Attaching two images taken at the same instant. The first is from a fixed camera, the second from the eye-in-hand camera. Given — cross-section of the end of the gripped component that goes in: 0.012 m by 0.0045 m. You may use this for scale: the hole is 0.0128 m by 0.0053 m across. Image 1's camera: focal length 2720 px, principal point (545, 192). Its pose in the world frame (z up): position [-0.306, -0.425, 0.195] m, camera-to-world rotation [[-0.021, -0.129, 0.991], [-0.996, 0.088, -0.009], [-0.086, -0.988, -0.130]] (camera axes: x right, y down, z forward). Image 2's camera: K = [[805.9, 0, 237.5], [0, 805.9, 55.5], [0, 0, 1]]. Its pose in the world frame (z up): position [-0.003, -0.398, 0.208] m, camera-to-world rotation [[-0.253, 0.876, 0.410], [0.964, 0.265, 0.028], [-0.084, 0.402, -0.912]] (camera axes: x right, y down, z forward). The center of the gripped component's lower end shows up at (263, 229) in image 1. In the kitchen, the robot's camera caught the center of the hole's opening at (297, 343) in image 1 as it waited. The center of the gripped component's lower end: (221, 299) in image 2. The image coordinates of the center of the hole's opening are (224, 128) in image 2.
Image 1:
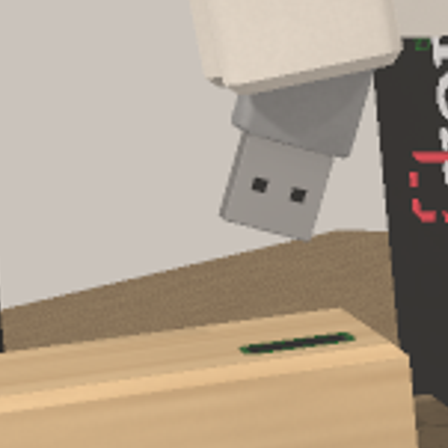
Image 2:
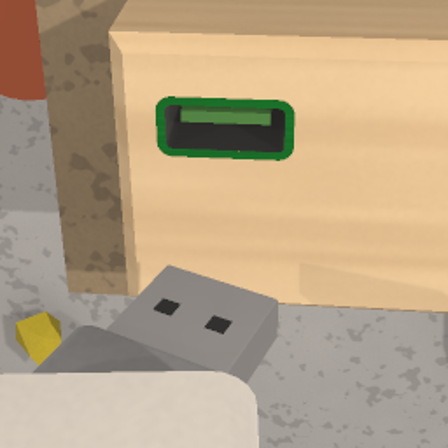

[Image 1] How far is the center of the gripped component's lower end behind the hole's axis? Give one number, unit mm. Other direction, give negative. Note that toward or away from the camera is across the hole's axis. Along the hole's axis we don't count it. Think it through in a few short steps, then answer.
Image 1: tip at (263, 229), hole at (297, 343)
Image 2: tip at (221, 299), hole at (224, 128)
Let g be the gap along the axis, d the offset away from image 1's camera, and s the offset to the right in image 1
s ≈ -2.8 mm
In image 1 it looks 15.4 mm out along the axis: 0.98 g + 0.18 d = 15.4
In image 2 it looks 16.0 mm out along the axis: 0.49 g + 0.87 d + 0.02 s = 16.0
Solving: g = 13.7 mm, d = 10.7 mm
Answer: 10.7

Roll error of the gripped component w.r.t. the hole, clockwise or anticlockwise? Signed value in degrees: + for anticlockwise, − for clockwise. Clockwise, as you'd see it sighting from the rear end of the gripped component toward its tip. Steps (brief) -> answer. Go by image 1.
Across its tip, its midline runs from (220, 217) to (306, 240)
Matched to the hole, that would run from (220, 217) to (306, 240)
So it's rolled about 0°
Answer: 0

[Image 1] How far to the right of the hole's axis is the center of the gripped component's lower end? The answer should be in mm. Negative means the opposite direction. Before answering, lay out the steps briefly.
Tip at (263, 229), hole at (297, 343)
Gap along the axis ≈ 13.8 mm
Pushed straight in, it lands at (274, 331)
Its miss has a component of 21.7 px to the left
Scale that way ≈ 7.7 px/mm
Offset = 21.7 / 7.7 = 2.8 mm
Answer: -2.8

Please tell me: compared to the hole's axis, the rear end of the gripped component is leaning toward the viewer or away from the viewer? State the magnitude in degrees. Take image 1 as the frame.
2° away

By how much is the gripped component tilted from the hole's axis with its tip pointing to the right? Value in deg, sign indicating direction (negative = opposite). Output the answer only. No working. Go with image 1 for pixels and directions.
-22

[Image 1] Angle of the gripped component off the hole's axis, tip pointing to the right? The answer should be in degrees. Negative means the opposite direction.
-22
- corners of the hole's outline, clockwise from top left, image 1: (244, 347), (341, 334), (350, 340), (251, 353)
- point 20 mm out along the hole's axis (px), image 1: (281, 190)
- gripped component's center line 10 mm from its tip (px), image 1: (284, 156)
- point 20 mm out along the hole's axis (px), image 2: (201, 244)
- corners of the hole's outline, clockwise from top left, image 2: (164, 104), (285, 108), (284, 152), (166, 148)
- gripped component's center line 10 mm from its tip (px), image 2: (168, 366)
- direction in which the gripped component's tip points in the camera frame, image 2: [0.45, -0.33, 0.83]
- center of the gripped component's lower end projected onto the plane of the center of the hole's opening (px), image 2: (234, 215)
